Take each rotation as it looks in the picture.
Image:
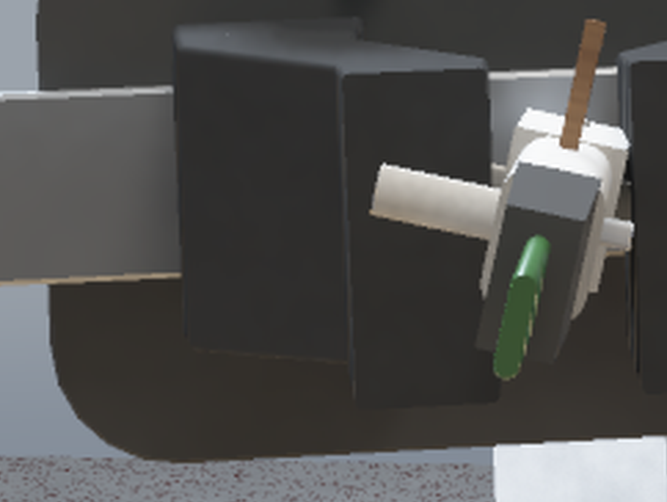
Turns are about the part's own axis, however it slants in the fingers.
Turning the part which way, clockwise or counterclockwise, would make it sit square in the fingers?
Counterclockwise
